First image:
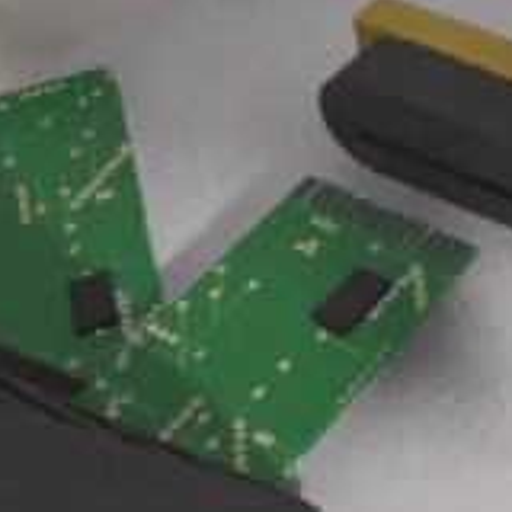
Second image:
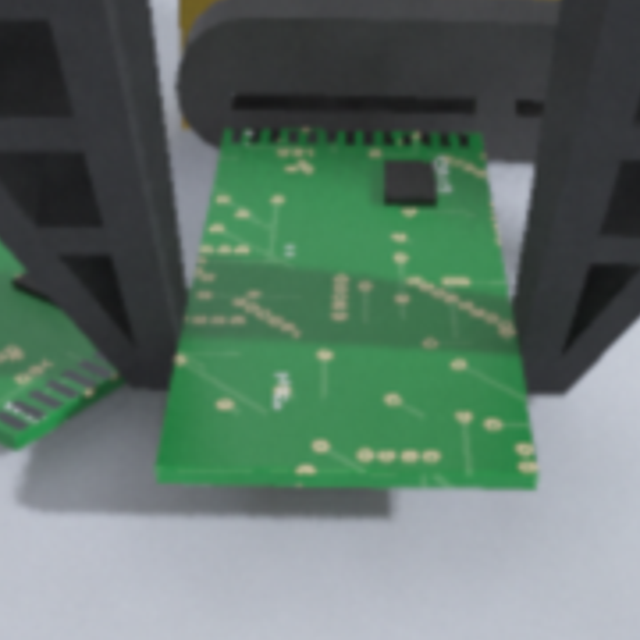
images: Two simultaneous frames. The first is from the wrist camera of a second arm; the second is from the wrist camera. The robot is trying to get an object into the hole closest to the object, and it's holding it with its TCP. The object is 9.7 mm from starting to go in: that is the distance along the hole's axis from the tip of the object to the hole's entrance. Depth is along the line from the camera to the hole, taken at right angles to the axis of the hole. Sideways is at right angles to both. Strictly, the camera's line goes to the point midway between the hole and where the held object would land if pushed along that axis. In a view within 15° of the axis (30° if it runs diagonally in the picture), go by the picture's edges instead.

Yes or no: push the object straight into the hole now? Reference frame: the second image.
Yes. It's lined up and straight, so push it straight in.
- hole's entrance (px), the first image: [437, 165]
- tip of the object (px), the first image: [392, 213]
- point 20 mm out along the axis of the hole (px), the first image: [339, 267]
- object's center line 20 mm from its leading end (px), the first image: [286, 323]
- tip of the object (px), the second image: [352, 137]
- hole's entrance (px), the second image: [353, 103]
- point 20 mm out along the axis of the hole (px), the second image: [352, 176]
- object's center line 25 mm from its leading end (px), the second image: [351, 242]
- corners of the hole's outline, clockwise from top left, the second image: [230, 94], [477, 98], [476, 115], [230, 110]
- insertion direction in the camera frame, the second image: [0.01, -0.56, 0.83]
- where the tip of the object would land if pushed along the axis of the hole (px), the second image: [353, 104]
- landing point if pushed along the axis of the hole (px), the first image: [437, 165]
